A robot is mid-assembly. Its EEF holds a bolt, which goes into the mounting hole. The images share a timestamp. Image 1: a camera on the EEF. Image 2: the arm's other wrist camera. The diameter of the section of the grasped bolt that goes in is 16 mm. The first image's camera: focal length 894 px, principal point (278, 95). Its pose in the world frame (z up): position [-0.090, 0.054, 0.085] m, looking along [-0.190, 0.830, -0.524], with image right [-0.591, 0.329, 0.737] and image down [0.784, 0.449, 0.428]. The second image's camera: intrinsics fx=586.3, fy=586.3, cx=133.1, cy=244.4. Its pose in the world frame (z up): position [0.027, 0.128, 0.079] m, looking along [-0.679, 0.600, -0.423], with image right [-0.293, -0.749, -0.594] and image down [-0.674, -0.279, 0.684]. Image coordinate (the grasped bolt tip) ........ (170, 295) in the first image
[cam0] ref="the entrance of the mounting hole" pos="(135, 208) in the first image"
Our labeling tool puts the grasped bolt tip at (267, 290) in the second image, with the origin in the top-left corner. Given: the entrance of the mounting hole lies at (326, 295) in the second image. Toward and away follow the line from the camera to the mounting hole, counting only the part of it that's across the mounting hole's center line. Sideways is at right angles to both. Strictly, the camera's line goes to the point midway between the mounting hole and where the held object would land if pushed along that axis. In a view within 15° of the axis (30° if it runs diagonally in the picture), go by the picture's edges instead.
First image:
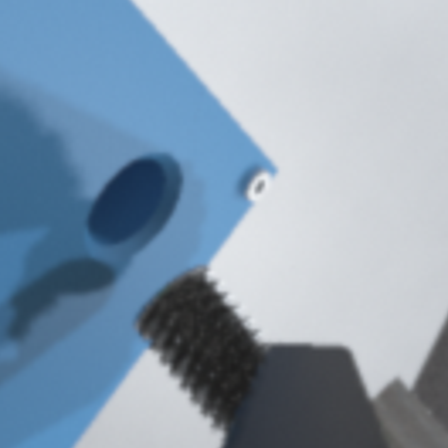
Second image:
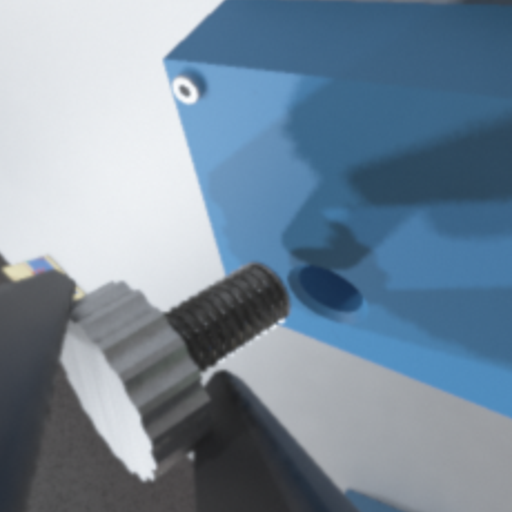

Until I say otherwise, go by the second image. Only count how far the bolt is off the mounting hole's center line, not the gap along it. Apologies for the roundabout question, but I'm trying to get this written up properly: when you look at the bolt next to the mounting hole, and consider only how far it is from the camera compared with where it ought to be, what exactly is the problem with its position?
It's too close to the camera
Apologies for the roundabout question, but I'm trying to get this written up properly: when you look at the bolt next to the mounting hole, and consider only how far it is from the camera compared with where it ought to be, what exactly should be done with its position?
Move it farther from the camera
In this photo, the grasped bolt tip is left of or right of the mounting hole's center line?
left
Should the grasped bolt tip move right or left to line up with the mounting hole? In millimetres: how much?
right, 11.7 mm
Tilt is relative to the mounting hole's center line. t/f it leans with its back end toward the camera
true
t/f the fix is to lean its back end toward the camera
false
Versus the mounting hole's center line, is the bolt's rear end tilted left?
yes
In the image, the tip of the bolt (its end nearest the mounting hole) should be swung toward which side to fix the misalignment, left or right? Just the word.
left
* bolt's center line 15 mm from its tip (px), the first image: (228, 368)
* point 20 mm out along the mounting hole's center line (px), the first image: (223, 274)
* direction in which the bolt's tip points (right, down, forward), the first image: [-0.65, -0.69, 0.32]
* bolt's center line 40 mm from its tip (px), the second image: (127, 377)
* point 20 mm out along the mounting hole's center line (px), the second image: (285, 359)
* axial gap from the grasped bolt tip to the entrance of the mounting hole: 9.3 mm
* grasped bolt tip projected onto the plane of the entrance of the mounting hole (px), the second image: (287, 262)
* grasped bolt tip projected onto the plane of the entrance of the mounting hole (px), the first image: (132, 265)
